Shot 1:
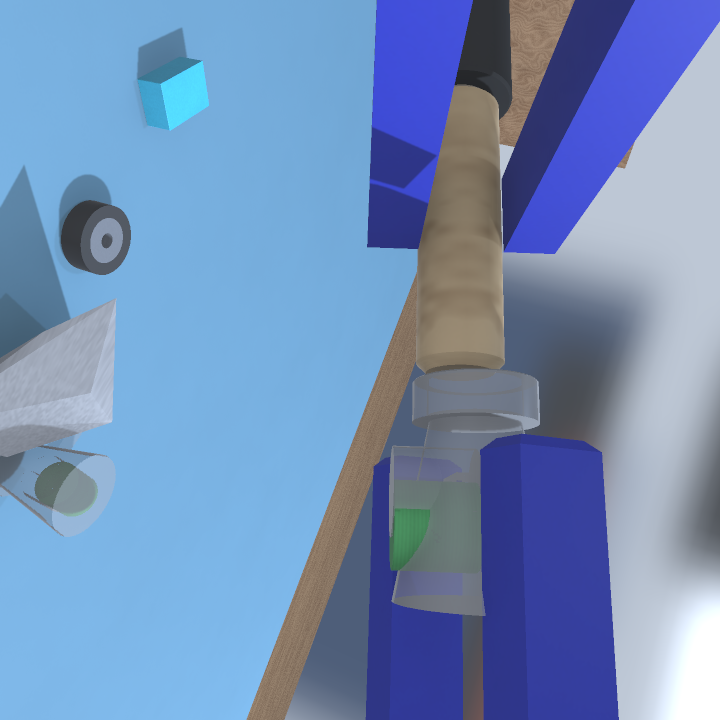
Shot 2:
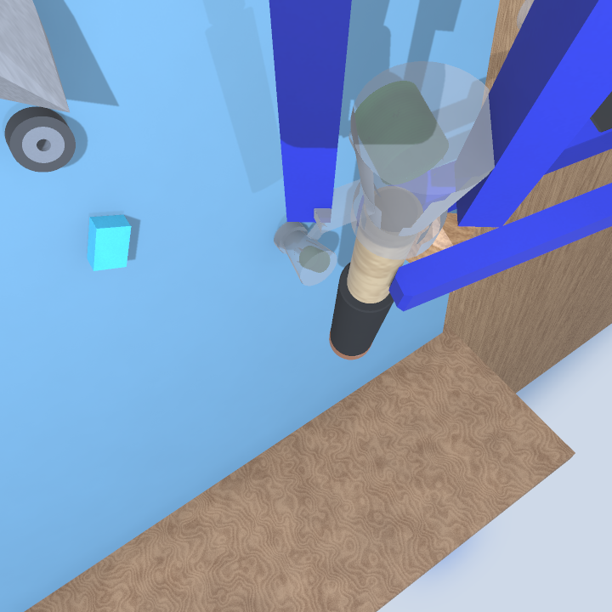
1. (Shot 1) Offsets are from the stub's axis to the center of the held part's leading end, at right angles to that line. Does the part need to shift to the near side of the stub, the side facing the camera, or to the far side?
near
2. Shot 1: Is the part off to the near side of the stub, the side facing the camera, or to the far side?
far
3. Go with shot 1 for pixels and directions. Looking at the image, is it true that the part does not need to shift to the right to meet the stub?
Yes
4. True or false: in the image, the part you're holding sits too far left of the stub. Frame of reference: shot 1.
False
